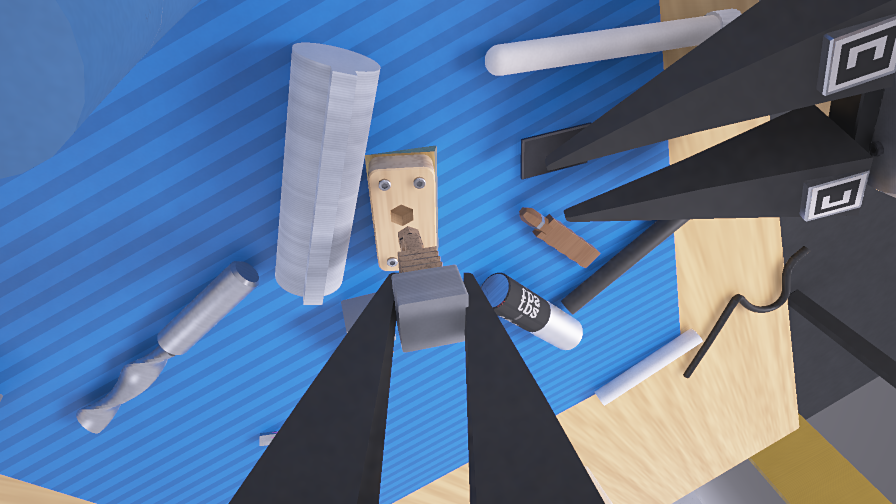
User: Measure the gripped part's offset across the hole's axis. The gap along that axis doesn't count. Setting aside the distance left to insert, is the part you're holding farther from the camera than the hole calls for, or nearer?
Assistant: Farther
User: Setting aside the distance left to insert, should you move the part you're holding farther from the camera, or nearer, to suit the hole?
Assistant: Nearer
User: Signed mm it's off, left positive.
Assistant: -1.7 mm
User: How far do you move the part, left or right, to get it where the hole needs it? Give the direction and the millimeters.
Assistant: 1.7 mm left
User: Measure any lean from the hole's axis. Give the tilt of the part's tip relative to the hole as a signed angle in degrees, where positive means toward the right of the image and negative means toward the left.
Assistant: -7°
